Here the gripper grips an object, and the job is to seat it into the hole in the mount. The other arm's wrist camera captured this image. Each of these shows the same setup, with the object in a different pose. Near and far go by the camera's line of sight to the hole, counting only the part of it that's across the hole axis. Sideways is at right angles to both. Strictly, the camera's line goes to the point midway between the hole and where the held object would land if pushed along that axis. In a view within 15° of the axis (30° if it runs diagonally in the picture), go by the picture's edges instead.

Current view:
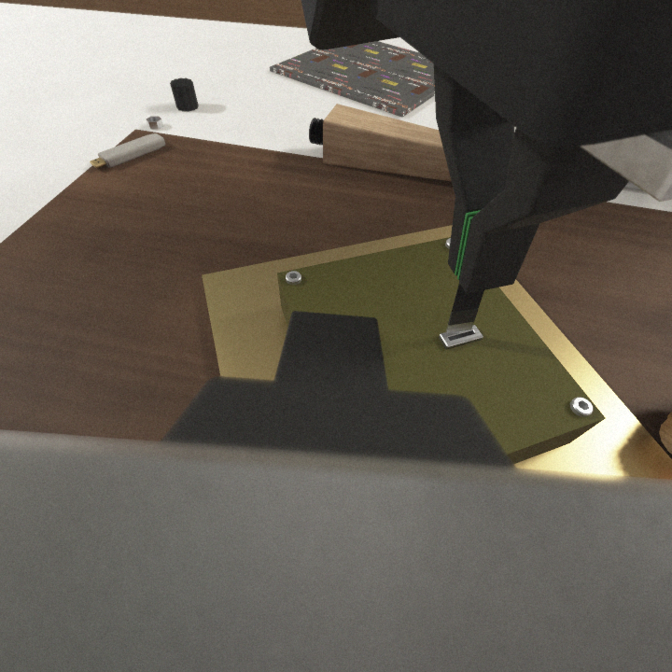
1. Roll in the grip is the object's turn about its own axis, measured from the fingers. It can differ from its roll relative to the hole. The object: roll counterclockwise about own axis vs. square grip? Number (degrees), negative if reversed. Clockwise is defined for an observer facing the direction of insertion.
0.3

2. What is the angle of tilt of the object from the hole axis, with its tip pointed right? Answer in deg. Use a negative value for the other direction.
6.5

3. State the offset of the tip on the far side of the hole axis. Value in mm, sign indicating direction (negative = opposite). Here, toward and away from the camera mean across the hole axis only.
0.0

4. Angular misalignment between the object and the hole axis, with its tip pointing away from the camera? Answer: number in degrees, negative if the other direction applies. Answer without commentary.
-5.2

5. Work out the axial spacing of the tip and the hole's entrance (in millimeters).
1.2 mm

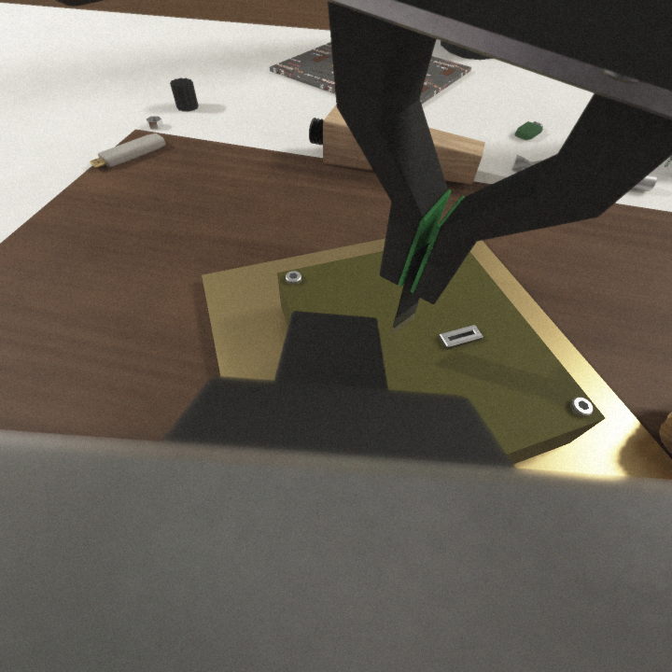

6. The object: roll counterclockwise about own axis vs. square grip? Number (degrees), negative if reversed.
-16.4

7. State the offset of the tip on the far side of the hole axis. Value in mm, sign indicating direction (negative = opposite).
-13.6

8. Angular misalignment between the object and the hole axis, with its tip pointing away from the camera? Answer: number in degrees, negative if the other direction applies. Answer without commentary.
5.5

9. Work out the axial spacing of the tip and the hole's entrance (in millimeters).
9.1 mm

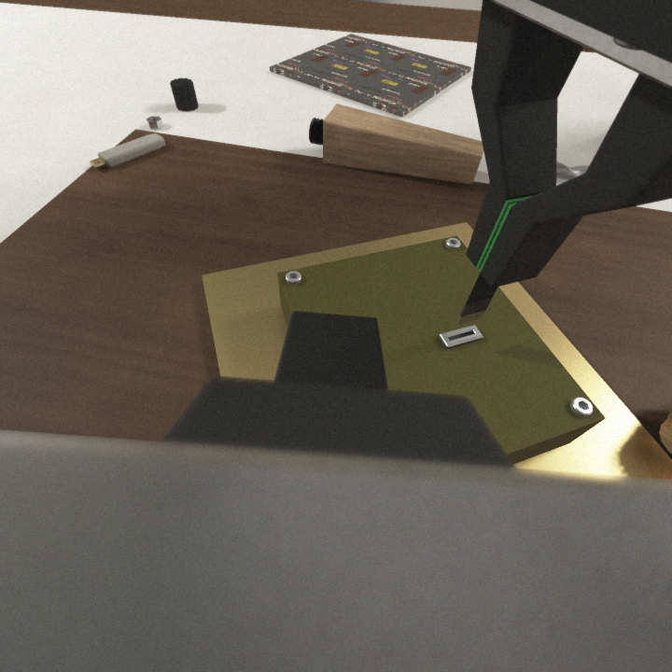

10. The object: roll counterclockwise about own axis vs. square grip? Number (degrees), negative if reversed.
0.0

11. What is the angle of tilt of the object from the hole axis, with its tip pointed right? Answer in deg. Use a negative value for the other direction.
0.0

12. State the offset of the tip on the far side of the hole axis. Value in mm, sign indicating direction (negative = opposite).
0.0

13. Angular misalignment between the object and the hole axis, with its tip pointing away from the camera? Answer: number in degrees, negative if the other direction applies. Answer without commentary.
0.0

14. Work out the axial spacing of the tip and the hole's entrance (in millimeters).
8.3 mm

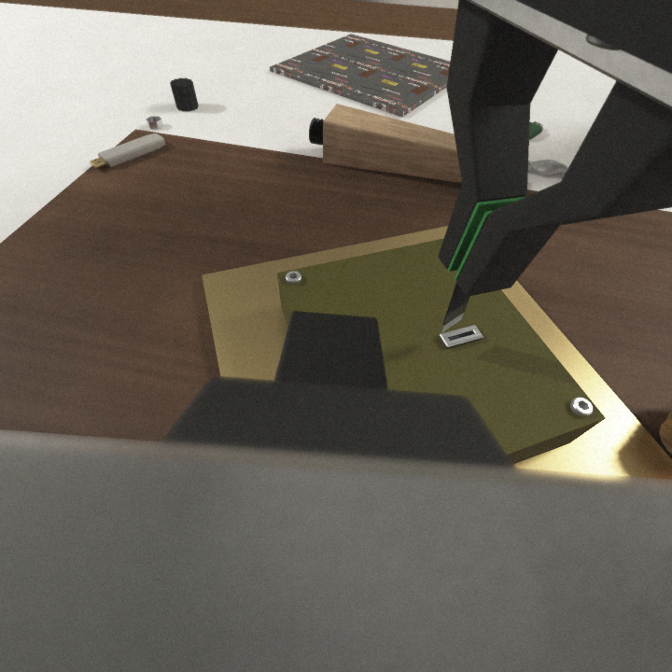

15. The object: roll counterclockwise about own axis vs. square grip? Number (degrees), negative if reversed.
17.1

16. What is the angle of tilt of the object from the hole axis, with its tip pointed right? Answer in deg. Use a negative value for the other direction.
2.9

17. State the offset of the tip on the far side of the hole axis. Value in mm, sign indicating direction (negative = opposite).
-4.8

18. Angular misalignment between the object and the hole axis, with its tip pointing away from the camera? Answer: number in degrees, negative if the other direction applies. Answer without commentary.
2.8

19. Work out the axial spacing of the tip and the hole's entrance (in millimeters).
7.5 mm

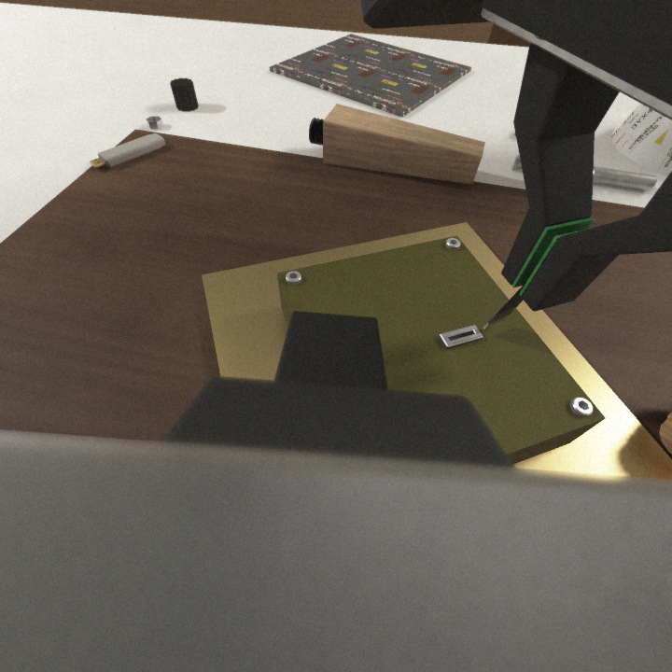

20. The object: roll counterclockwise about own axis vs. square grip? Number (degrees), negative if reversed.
8.6

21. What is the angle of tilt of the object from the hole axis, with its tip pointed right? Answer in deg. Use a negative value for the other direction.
-8.0

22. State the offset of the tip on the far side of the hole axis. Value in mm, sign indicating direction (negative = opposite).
10.5

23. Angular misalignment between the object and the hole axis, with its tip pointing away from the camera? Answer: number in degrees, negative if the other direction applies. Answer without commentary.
6.7

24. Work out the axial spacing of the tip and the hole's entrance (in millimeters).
1.2 mm
